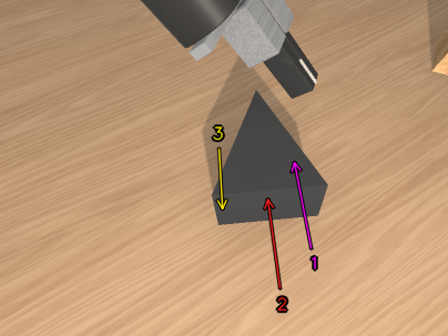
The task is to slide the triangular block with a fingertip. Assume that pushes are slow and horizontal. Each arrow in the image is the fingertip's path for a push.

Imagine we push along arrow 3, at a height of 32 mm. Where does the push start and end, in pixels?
From (219, 148) to (222, 208)

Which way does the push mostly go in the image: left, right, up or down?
down

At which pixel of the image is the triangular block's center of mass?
(264, 170)

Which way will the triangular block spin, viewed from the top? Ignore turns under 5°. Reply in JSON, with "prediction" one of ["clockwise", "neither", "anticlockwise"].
{"prediction": "anticlockwise"}
